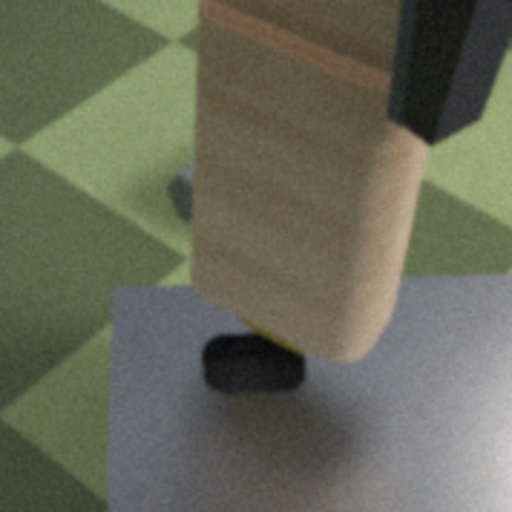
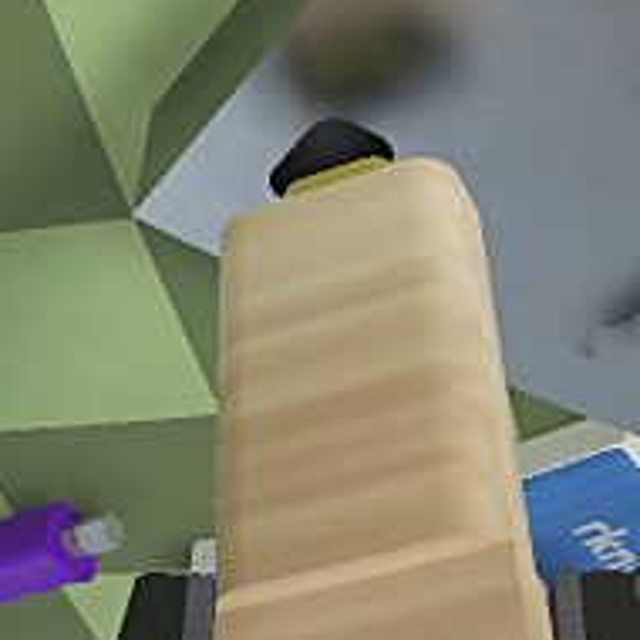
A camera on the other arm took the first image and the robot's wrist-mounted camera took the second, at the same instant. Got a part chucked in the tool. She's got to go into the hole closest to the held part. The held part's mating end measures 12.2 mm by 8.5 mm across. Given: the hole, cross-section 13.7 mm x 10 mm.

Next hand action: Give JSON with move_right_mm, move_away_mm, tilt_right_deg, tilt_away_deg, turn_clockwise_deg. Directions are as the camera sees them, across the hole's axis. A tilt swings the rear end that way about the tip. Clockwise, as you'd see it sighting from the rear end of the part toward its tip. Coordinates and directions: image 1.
{"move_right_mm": -4.1, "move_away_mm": -0.9, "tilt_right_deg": -2, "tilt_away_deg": 3, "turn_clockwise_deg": -34}
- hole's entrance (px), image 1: (254, 362)
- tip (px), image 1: (287, 317)
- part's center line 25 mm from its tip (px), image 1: (304, 182)
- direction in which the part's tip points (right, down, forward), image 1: [-0.06, 0.66, 0.75]
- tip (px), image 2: (347, 195)
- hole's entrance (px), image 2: (330, 168)
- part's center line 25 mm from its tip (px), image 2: (360, 382)
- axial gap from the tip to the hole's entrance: 8 mm
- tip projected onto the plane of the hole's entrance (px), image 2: (348, 143)
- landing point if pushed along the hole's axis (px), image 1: (285, 358)
